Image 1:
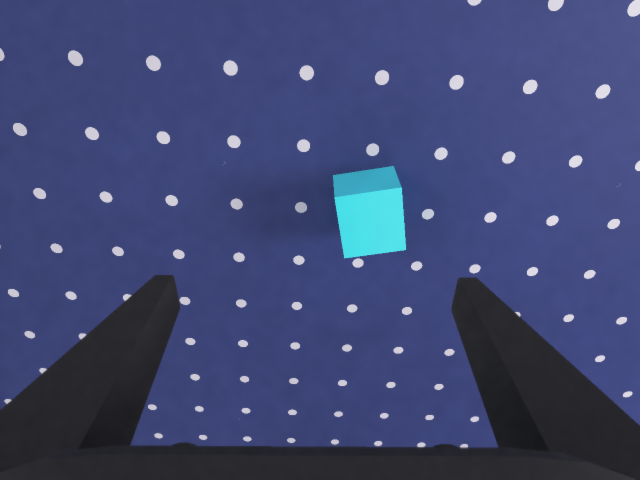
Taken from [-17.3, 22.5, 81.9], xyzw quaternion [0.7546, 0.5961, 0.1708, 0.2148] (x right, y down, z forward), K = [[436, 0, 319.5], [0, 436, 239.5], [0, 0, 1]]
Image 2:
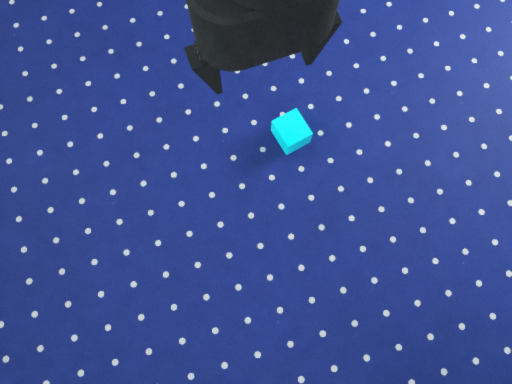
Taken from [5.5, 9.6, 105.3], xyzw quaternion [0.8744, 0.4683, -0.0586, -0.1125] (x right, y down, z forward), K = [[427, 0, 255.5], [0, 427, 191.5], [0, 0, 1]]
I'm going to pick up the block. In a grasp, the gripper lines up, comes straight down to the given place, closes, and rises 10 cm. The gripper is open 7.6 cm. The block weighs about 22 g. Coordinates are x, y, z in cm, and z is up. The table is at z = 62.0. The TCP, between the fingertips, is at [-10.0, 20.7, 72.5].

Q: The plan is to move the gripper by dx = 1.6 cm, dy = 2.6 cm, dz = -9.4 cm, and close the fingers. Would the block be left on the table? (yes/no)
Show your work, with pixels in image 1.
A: Open fingertips: [298, 181] and [461, 182]
Their height above the table: 1.1 cm
Way in: clear.
The fingers overlap it by 1.3 cm from their tips.
Width at the pads: 3.0 cm
Once gripped, the pads press on it head-on.
Weight: about 22 g
Center of mass: [369, 212], 1.5 cm horizontally from the middle of where it's gripped
The pads can hold that.
Answer: no
